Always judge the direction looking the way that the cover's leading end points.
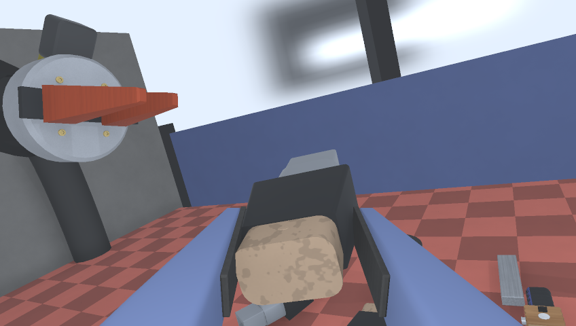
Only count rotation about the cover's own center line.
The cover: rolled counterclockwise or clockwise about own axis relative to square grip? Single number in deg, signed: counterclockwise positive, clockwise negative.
14.9
